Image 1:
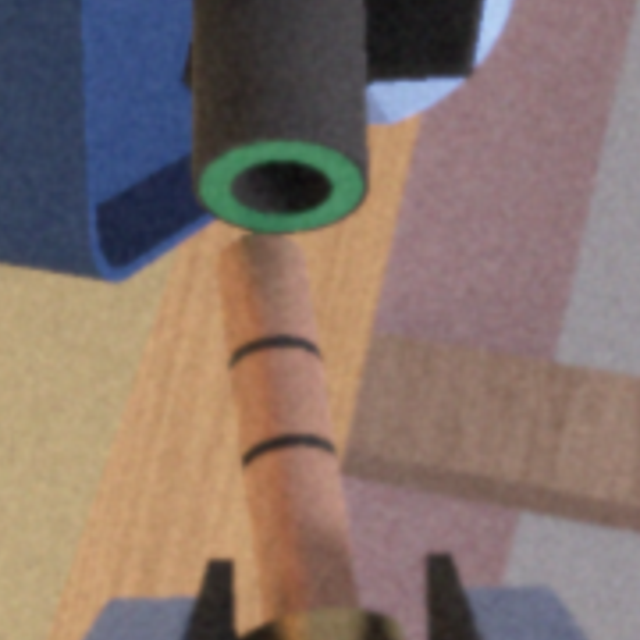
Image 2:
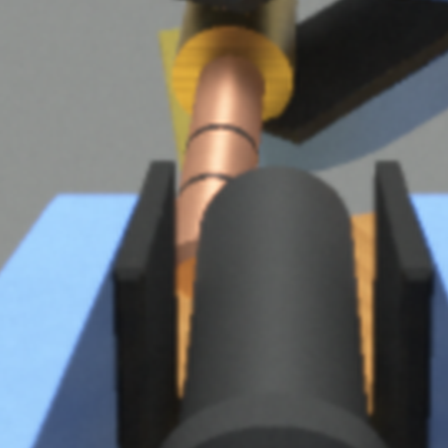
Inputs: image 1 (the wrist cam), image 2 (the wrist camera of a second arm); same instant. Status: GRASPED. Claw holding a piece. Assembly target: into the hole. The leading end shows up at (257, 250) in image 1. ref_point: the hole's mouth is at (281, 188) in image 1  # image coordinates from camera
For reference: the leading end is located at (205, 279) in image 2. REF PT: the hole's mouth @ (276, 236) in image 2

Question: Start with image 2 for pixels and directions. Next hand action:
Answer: Swing the piece's rear end 2° left and 8° away from the camera, pivoting on its leading end. Move the piece 5 mm right and 4 mm towards the camera. Then push it straight in.
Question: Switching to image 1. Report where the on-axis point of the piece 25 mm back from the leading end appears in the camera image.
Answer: (305, 573)
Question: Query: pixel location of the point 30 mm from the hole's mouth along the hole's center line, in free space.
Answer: (290, 619)
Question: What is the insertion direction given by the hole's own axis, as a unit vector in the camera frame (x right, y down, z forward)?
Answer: [-0.03, -0.96, 0.28]
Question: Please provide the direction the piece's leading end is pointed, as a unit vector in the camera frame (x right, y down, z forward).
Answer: [-0.14, -0.92, 0.36]
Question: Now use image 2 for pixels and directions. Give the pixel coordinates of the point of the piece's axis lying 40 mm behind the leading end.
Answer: (239, 28)
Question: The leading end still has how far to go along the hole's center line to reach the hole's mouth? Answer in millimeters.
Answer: 1 mm
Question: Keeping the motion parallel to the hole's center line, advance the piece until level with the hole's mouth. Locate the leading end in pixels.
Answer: (204, 284)
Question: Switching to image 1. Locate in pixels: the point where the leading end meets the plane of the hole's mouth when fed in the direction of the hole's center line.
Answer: (257, 240)
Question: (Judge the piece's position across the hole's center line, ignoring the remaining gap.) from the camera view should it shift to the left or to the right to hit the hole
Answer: to the right
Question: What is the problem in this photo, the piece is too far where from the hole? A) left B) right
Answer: A
